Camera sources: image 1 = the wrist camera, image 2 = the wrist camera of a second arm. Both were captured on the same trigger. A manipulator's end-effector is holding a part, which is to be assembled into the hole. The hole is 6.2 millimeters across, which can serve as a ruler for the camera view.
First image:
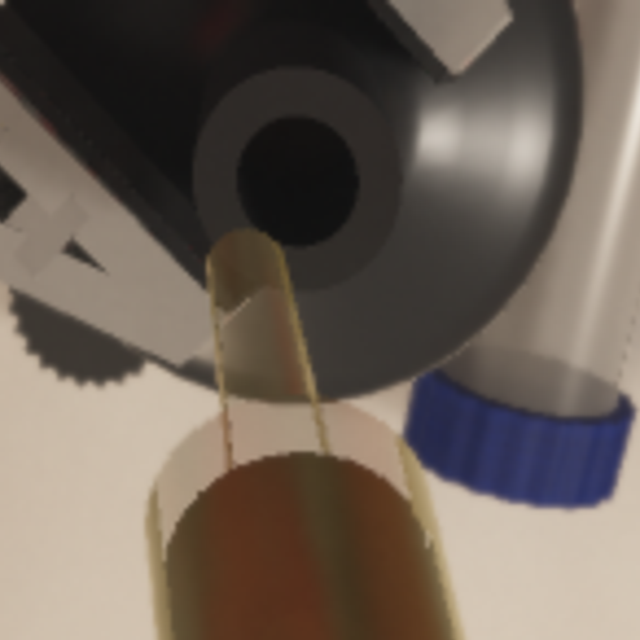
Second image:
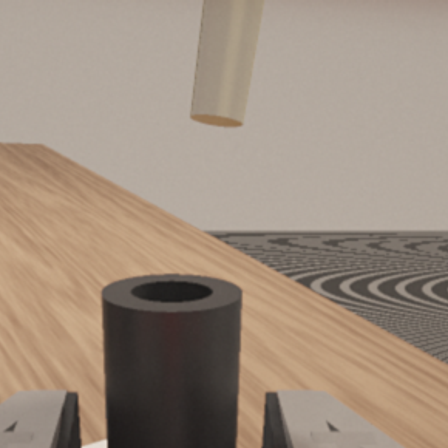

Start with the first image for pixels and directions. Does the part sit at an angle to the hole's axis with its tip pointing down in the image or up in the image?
Up

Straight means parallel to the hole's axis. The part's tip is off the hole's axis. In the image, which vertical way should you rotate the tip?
Down

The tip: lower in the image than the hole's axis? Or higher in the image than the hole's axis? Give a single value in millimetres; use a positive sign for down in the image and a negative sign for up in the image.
1.7

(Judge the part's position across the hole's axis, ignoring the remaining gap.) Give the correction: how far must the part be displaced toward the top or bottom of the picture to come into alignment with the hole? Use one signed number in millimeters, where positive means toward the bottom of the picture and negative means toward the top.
-1.7 mm

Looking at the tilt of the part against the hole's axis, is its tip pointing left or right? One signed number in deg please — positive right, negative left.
-4

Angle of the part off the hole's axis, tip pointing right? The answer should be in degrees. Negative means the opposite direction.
-4

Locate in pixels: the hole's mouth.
[297, 182]

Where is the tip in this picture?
[245, 266]

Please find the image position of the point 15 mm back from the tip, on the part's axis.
[275, 440]

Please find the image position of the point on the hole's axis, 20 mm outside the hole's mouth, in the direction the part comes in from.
[302, 262]

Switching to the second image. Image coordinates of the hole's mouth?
[171, 291]

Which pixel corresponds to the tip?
[216, 121]

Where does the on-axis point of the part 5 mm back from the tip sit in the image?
[227, 43]

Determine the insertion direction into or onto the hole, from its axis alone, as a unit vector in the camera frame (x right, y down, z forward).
[0.00, 0.91, 0.42]

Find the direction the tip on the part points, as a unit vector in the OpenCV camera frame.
[-0.14, 0.98, 0.17]

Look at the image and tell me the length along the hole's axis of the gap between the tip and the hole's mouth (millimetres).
12.0

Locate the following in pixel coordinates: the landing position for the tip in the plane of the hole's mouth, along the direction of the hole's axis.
[212, 293]

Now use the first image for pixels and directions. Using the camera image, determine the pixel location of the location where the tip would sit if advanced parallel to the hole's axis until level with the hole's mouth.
[247, 218]

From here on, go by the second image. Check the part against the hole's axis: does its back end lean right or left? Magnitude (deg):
8° right

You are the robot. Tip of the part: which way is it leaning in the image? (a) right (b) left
b
